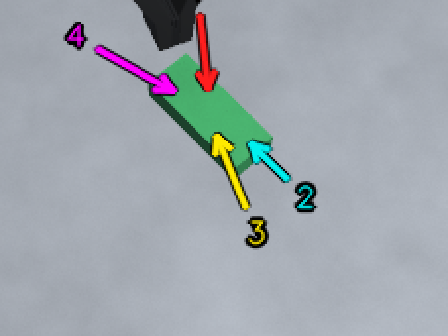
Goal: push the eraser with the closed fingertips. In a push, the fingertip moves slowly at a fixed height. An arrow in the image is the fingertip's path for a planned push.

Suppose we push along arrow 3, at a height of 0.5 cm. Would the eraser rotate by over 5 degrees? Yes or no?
No
